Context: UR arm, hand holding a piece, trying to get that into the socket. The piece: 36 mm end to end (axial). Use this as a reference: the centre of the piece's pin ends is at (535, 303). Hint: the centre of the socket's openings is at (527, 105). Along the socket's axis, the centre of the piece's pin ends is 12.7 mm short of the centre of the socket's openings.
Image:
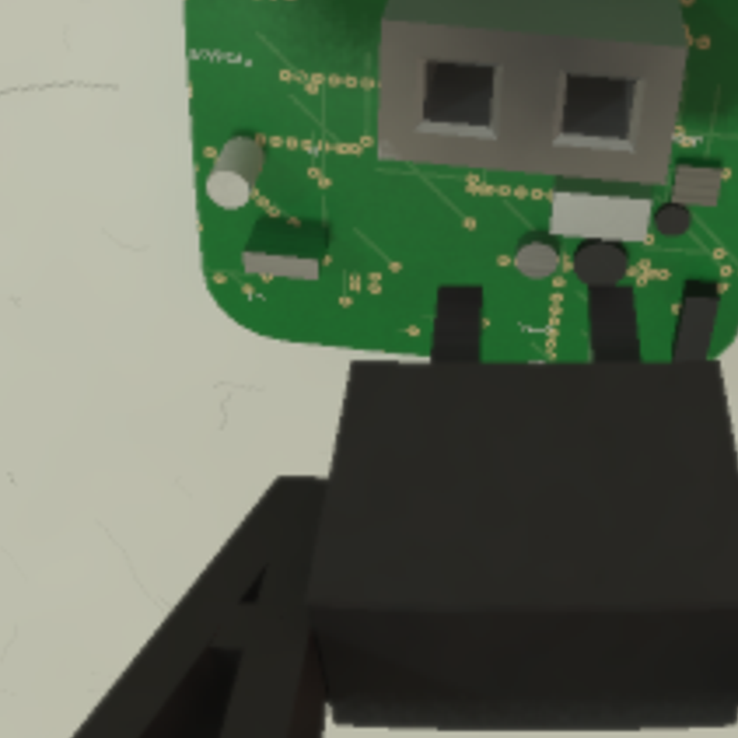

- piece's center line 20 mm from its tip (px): (535, 480)
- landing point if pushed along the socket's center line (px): (540, 215)

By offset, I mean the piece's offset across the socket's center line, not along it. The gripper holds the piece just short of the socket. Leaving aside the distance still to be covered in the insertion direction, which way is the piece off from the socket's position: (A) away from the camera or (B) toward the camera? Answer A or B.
A

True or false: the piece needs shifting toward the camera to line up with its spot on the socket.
True

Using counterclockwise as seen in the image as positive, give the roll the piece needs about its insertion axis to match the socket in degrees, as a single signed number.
-5

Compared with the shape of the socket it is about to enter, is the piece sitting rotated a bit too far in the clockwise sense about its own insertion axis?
No

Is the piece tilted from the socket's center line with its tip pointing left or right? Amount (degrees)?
left, 2°

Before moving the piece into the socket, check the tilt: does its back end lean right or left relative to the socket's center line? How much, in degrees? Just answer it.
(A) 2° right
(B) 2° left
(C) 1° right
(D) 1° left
A

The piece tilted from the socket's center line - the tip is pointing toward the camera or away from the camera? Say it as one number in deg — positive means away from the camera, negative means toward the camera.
1
